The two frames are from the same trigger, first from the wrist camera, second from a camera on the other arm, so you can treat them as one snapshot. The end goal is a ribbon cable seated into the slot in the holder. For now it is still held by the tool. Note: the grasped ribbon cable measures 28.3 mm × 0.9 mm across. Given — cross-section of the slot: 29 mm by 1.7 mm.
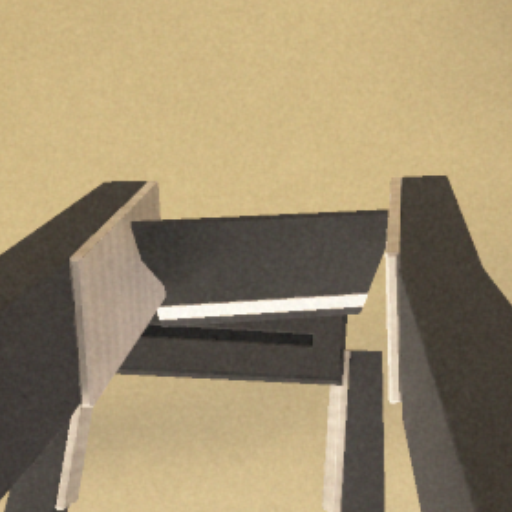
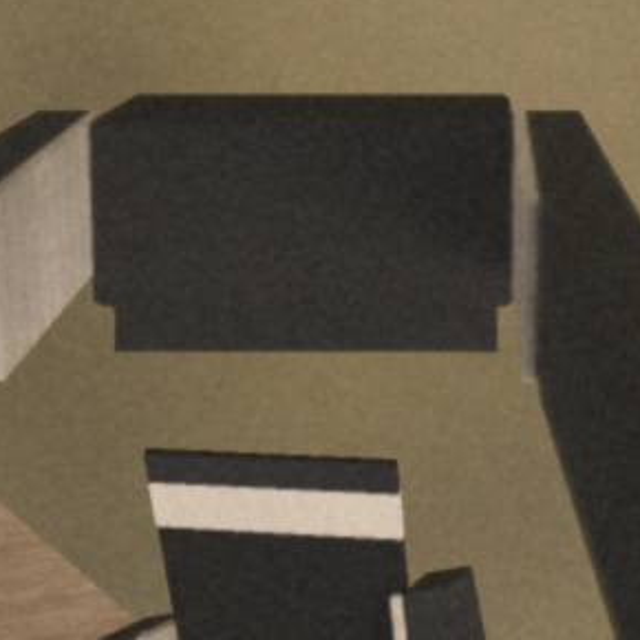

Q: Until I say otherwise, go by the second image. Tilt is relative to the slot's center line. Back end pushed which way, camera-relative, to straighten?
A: Toward the camera.
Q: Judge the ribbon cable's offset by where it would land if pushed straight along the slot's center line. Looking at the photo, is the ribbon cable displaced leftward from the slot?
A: Yes
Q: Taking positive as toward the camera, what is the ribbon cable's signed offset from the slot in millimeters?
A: -3.6 mm
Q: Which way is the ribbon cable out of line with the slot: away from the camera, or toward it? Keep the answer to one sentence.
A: It is out of line away from the camera.
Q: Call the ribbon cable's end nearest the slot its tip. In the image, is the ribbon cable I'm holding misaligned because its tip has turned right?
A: No
